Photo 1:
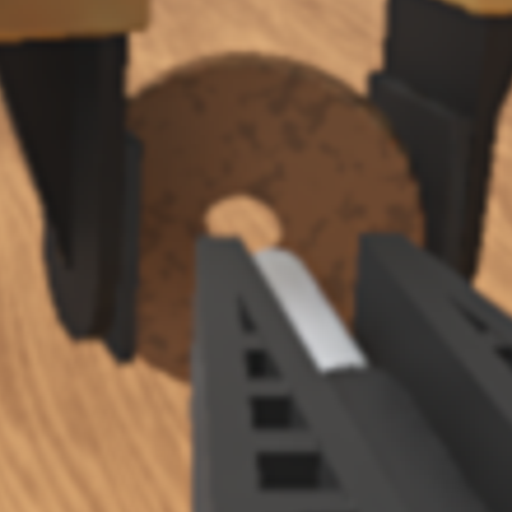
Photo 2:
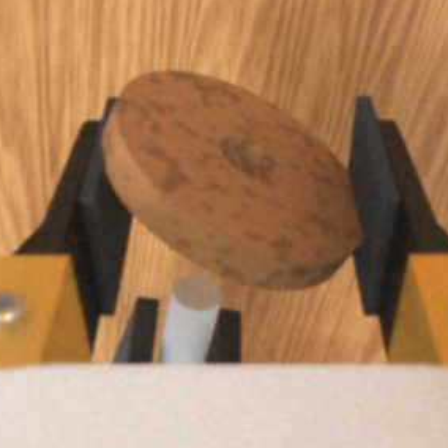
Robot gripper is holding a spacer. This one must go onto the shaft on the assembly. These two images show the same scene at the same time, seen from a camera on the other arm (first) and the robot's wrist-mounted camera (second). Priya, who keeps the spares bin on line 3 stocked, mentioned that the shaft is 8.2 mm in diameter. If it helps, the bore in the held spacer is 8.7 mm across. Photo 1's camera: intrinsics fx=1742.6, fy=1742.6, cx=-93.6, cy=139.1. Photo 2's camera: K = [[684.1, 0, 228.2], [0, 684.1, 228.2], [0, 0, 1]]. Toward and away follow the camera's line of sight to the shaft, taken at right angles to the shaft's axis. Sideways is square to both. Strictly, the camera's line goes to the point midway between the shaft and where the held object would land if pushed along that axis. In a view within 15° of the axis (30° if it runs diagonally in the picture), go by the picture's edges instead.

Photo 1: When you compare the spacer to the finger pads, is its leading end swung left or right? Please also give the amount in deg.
27° left
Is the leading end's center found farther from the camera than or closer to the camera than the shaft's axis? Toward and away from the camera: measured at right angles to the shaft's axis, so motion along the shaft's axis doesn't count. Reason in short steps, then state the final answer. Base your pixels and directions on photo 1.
Photo 1: leading end at x=241, y=234, shaft at x=268, y=287
Photo 2: leading end at x=229, y=187, shaft at x=196, y=292
Let g be the gap along the axis, d the offset away from photo 1's camera, and s the offset to the right in photo 1
s ≈ 0.3 mm
In photo 1 it looks 6.5 mm out along the axis: 0.41 g - 0.91 d = 6.5
In photo 2 it looks 15.8 mm out along the axis: 0.71 g + 0.64 d - 0.29 s = 15.8
Solving: g = 20.5 mm, d = 2.1 mm
Answer: farther
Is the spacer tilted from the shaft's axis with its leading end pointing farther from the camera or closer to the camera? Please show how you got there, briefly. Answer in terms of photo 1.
Leading end at x=241, y=234
10 mm back along its center line: x=248, y=207
If it were straight, that would be at x=224, y=206
The difference has a component of 11.6 px farther from the camera
At about 8.02 px/mm, that's 11.6 / 8.02 = 1.4 mm
Its tail end leans asin(1.4 / 10) = 8° that way, so its leading end points closer to the camera
Answer: closer
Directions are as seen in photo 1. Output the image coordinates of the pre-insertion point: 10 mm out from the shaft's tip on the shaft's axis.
x=248, y=253
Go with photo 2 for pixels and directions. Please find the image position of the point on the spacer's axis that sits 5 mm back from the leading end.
x=245, y=161
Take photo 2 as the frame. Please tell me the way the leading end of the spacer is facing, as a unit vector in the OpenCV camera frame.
[-0.45, 0.69, 0.57]
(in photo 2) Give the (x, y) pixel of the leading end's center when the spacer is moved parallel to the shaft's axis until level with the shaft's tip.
x=205, y=286
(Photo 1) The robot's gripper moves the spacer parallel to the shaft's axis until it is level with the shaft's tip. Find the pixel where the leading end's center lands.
x=280, y=302
